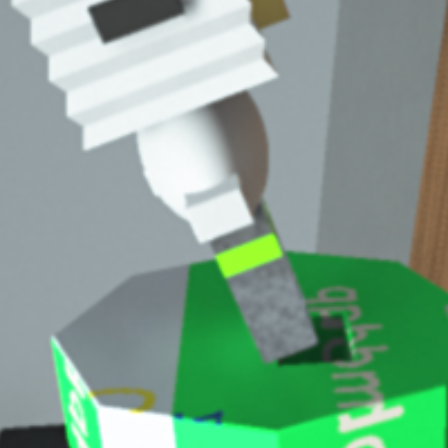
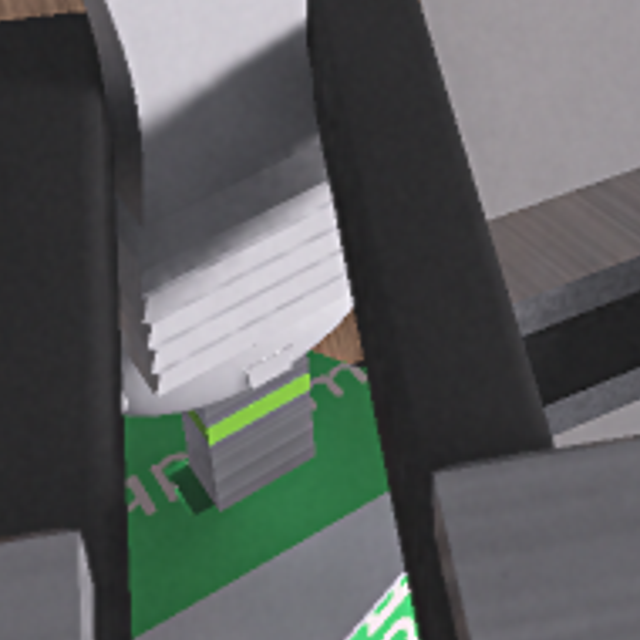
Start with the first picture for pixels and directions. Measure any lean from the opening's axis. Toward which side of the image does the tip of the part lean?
Right

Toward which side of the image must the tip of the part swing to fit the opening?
Left

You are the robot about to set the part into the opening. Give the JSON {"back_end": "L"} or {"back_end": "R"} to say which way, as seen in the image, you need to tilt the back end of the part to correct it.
{"back_end": "R"}

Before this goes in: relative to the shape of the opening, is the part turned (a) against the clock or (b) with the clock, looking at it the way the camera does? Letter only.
a

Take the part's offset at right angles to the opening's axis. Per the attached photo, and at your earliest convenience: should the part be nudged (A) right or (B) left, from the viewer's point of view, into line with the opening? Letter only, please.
A

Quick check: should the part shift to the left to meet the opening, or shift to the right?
It should shift to the right.

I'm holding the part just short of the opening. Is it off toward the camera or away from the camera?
It's off toward the camera.

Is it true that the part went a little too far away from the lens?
No

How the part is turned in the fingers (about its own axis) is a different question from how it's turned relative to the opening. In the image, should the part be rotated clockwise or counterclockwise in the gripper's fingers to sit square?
clockwise

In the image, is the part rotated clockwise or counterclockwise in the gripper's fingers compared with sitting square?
counterclockwise

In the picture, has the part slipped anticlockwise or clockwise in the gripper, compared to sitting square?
anticlockwise

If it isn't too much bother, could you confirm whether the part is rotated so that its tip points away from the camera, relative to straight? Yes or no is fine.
Yes

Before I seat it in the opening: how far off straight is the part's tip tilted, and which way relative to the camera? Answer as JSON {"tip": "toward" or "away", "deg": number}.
{"tip": "away", "deg": 4}
